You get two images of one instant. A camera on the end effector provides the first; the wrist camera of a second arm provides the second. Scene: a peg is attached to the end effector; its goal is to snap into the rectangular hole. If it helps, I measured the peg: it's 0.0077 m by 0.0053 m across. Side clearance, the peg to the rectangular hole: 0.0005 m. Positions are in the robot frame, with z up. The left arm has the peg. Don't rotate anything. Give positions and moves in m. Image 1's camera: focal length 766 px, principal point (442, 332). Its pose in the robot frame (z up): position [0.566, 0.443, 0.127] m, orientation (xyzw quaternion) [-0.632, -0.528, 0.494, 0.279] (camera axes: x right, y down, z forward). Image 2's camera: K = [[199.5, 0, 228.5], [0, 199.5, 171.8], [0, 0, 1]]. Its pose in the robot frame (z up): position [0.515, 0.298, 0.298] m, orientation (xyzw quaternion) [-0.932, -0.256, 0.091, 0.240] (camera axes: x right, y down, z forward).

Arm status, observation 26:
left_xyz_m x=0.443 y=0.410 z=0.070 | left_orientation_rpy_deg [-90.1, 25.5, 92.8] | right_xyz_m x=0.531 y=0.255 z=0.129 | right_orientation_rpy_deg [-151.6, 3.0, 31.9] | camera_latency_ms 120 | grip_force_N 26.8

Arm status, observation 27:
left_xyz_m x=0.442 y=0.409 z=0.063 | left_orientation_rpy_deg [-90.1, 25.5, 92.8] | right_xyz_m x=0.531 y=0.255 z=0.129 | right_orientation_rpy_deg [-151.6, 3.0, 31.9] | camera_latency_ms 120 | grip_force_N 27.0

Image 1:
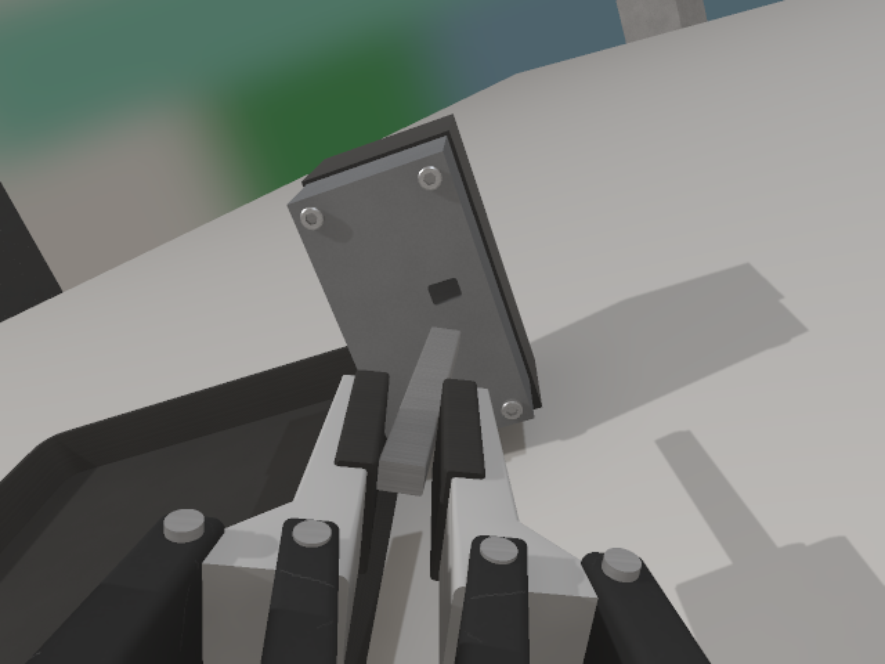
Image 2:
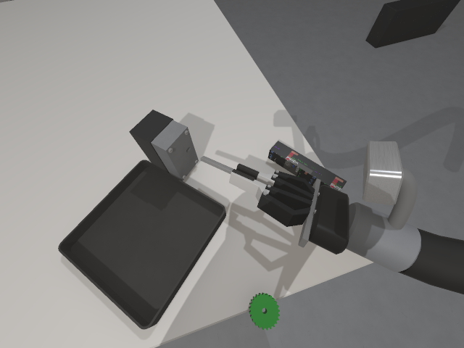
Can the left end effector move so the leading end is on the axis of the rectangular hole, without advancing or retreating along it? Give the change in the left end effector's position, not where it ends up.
x=0.000 y=0.000 z=0.004
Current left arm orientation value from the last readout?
[-90.1, 25.5, 92.8]
